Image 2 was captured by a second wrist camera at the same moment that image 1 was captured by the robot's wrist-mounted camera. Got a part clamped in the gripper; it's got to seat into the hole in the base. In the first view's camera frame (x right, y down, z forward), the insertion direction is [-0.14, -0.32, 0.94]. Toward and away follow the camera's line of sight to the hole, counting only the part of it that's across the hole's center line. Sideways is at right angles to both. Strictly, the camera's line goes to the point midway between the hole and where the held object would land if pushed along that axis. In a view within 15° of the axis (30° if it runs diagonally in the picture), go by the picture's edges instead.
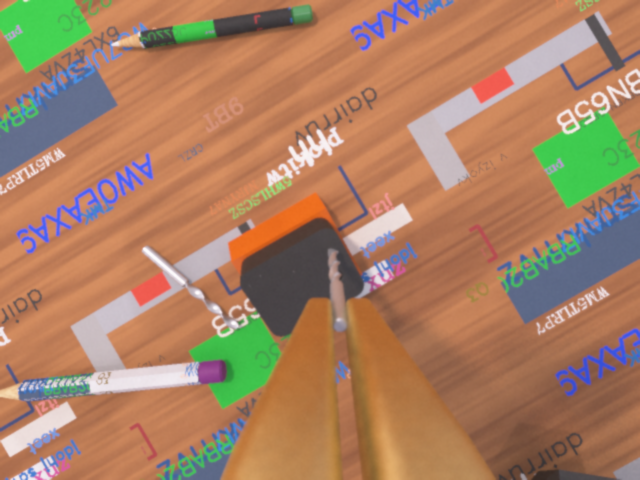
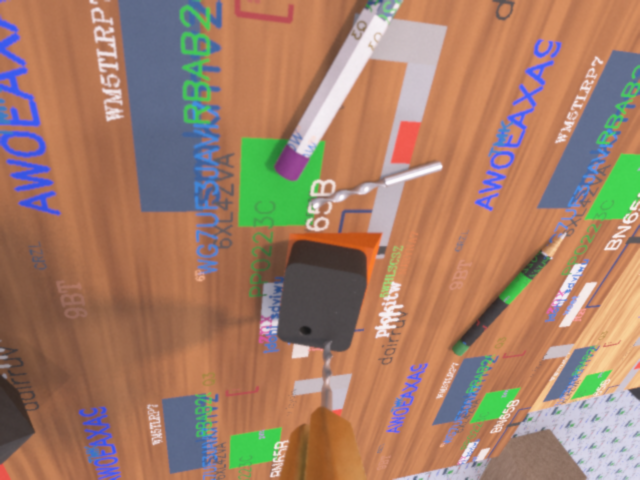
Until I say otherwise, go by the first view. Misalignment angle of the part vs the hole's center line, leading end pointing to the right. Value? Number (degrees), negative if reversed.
+8
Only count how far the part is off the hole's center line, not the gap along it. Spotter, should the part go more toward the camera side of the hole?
No
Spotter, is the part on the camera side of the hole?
Yes
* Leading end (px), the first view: (333, 251)
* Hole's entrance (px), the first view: (336, 277)
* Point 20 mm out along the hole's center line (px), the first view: (346, 296)
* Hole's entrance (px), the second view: (305, 331)
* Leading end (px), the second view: (327, 342)
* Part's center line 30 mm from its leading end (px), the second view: (326, 389)
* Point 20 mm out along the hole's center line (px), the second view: (299, 364)
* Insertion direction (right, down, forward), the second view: [0.09, -0.53, 0.84]
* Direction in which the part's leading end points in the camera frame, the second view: [0.03, -0.41, 0.91]
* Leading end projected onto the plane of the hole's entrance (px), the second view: (327, 342)
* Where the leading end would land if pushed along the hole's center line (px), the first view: (332, 251)
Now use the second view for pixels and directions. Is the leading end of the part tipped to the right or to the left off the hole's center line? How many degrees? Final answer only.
Left, 3 degrees
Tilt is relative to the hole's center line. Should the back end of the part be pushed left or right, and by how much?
Left, 3°
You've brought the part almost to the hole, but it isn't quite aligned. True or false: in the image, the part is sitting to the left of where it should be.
False
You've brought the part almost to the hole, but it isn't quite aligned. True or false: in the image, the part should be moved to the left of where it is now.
True
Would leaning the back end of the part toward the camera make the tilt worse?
Yes
